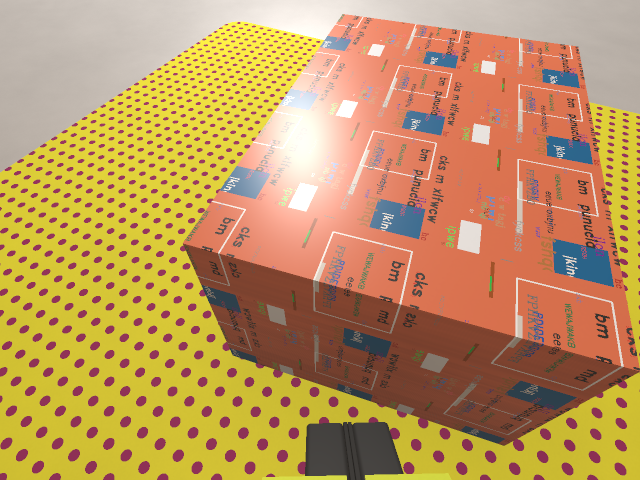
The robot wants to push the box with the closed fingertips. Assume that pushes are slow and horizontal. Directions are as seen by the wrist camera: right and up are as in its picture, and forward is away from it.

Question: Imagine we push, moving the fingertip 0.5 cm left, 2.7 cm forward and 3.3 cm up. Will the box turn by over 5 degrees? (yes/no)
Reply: yes

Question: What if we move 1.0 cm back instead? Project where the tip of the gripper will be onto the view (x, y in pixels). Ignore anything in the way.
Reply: [349, 452]
